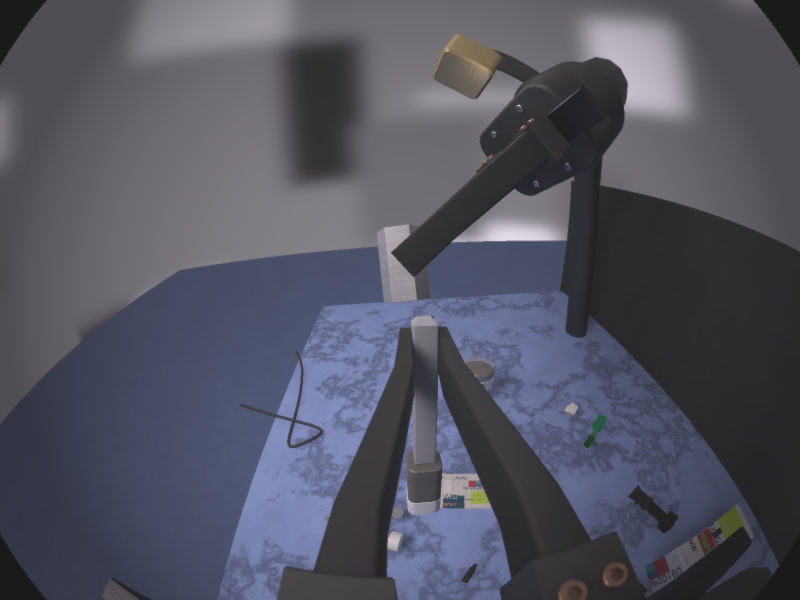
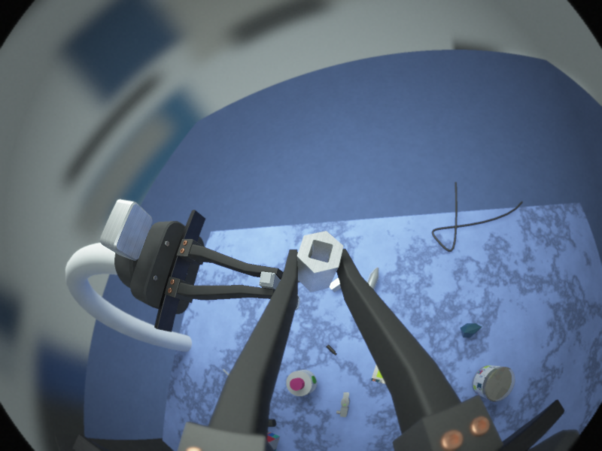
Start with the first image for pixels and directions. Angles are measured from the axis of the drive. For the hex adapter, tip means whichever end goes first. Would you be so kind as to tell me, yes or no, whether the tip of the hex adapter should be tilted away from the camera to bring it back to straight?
Yes

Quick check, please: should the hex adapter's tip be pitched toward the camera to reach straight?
No

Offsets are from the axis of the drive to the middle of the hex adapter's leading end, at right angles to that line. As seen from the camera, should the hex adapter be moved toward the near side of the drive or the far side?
near

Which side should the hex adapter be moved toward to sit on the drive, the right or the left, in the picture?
right

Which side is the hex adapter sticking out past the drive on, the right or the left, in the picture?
left

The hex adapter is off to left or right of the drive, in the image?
Left

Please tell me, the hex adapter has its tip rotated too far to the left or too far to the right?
Too far to the right.

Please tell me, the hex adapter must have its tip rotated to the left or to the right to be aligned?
To the left.
